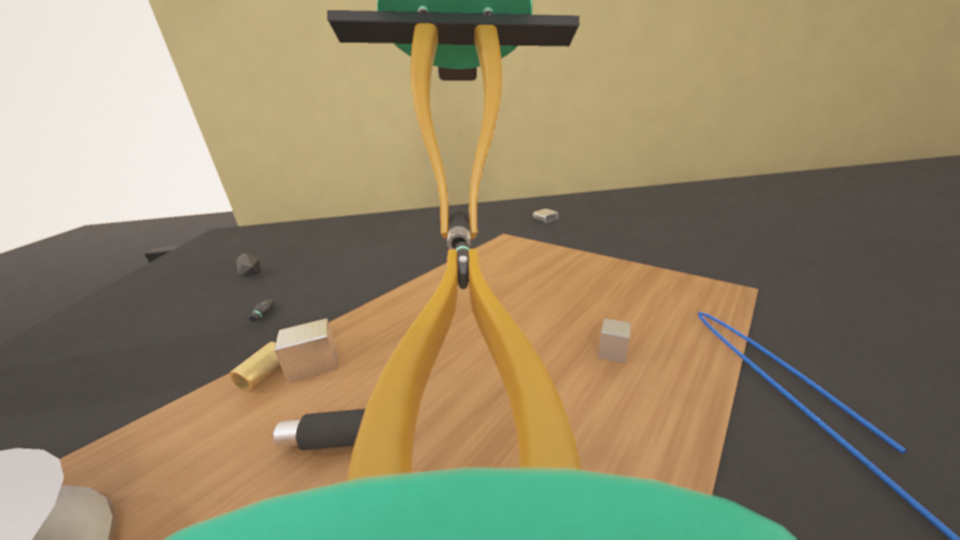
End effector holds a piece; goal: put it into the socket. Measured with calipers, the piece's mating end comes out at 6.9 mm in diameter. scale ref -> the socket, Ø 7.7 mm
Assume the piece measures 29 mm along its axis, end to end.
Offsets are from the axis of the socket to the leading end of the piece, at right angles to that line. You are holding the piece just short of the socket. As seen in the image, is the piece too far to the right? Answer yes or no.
Yes
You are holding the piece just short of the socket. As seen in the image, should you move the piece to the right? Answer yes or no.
No
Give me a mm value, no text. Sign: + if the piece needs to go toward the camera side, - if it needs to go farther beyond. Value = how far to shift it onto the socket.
-3
